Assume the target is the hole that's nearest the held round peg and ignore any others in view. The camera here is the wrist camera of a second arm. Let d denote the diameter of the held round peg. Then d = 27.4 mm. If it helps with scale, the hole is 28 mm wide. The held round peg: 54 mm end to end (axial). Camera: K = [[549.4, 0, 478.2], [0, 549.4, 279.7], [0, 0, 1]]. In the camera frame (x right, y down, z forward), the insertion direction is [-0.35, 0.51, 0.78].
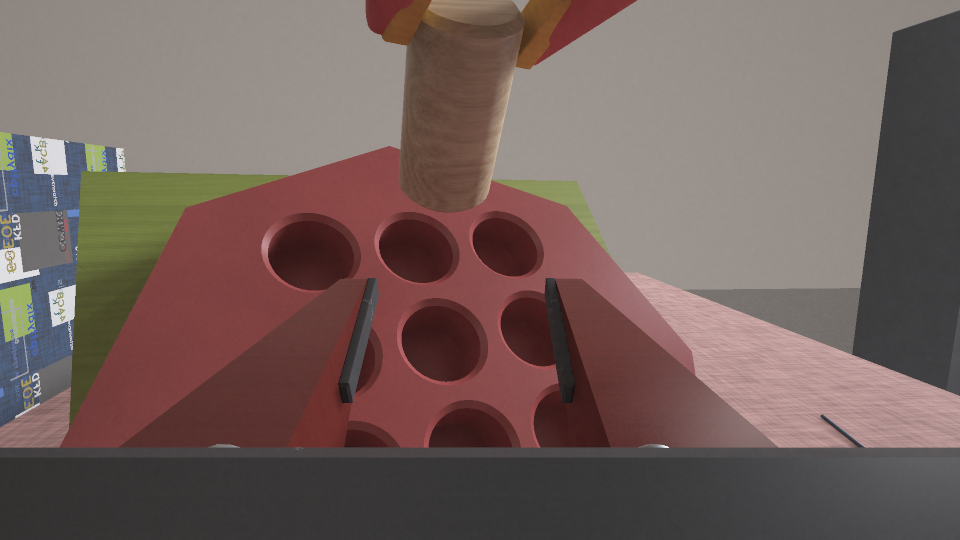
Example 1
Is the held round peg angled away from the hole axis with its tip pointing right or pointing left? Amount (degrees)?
Right, 13.8°
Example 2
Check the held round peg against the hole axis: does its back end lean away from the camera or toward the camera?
Away
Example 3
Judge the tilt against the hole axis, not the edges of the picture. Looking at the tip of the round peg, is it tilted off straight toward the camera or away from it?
Toward
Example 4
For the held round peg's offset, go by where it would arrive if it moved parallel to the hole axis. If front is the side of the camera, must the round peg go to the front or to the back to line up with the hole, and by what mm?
To the back, 5 mm.
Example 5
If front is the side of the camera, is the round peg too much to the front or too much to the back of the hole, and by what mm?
Too much to the front, 5 mm.
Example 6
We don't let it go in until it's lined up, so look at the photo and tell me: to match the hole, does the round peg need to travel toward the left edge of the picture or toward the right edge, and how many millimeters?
Toward the right edge, 1 mm
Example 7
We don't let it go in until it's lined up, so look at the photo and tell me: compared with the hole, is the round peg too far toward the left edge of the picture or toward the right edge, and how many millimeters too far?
Toward the left edge, 1 mm
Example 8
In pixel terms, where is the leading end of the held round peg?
[443, 187]
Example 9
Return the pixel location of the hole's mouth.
[418, 247]
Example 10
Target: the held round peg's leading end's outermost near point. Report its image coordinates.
[431, 210]
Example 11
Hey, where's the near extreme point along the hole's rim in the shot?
[404, 275]
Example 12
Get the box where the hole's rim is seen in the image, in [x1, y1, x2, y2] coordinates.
[380, 216, 454, 280]
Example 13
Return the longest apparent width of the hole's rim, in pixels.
77 px
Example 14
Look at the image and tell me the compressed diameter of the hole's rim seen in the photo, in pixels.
60 px
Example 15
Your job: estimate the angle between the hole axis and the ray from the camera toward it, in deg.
38.2°
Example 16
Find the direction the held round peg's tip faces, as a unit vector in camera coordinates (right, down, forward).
[-0.16, 0.67, 0.73]
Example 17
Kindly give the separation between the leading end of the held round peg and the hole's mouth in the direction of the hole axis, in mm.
38 mm
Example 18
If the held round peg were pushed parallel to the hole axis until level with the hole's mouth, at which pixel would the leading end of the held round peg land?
[411, 255]
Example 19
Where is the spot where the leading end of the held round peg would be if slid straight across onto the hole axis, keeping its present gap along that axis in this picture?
[451, 178]
